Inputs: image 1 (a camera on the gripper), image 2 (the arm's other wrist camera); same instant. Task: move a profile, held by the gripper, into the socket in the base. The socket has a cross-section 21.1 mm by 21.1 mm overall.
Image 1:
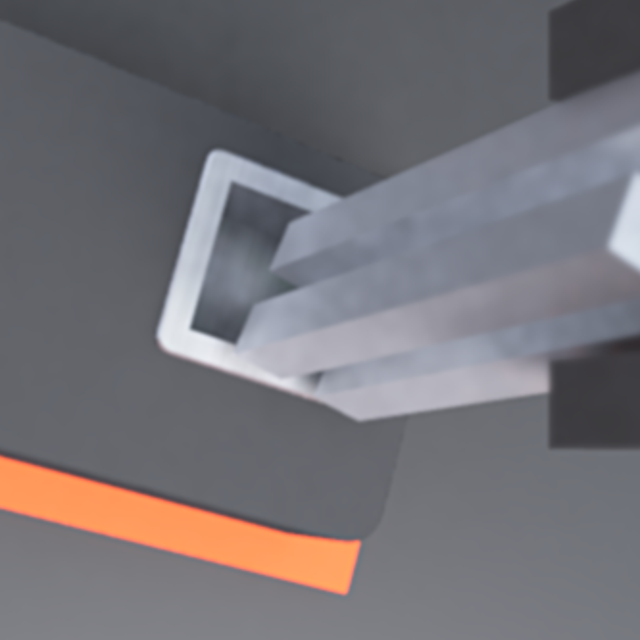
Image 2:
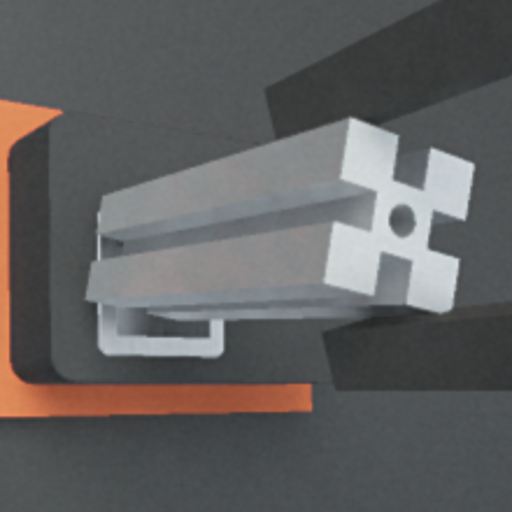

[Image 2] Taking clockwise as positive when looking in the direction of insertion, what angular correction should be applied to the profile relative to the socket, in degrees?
-9°

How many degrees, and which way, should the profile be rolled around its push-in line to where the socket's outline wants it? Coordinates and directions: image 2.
9° counterclockwise.

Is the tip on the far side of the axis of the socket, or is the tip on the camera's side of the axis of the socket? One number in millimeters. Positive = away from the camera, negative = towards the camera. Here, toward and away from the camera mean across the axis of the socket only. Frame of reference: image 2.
-4.9

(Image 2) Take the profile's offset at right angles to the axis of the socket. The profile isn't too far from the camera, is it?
No, it isn't.

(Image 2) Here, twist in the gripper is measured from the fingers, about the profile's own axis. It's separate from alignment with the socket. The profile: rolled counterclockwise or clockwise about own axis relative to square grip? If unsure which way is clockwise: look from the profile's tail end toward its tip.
clockwise

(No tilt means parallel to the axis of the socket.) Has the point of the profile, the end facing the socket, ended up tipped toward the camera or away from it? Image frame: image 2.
Away from it

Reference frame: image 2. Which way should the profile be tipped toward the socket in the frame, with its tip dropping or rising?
dropping

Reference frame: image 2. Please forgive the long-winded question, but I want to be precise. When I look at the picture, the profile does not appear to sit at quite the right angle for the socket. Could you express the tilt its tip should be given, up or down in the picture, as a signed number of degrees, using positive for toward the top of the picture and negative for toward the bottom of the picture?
-3°
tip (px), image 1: (324, 323)
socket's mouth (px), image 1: (283, 281)
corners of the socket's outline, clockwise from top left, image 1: (231, 180), (372, 235), (333, 378), (188, 329)
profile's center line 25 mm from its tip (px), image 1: (415, 296)
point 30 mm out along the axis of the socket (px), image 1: (368, 252)
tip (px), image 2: (142, 259)
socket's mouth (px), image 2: (164, 284)
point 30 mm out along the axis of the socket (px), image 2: (247, 267)
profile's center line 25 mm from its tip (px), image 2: (200, 251)
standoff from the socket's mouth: 2.7 mm
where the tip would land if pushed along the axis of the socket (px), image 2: (136, 261)
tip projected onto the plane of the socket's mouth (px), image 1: (317, 324)

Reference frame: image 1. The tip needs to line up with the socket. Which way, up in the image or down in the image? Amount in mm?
7.0 mm up

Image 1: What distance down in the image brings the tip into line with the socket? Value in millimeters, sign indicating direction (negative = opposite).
-7.0
